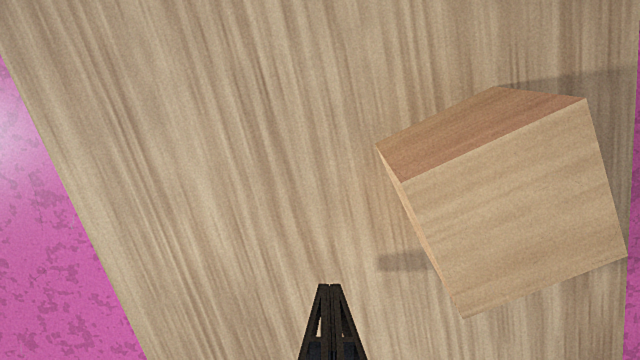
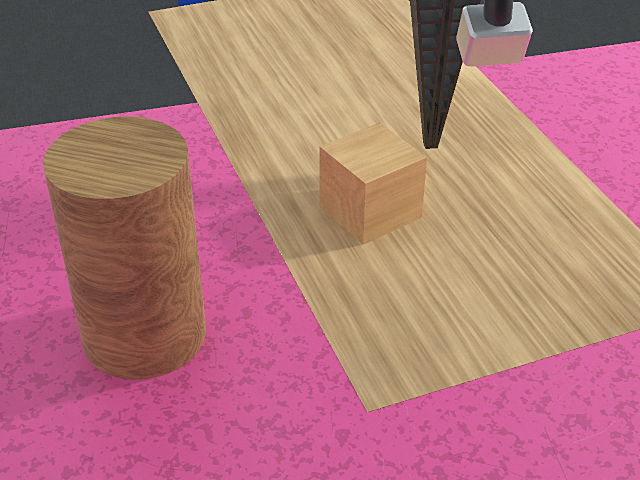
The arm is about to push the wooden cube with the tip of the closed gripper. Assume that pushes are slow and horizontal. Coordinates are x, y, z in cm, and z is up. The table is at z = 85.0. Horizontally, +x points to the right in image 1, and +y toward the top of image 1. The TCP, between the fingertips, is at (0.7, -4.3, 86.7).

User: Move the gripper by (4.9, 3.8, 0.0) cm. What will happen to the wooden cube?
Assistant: It slides, and turns counterclockwise by about 20° (seen from above).

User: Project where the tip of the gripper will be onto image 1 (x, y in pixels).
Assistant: (477, 194)

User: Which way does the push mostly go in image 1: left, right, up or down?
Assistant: right

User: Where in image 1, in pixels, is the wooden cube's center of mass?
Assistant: (479, 190)

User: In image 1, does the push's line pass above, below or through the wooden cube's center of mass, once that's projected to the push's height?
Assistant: Below it
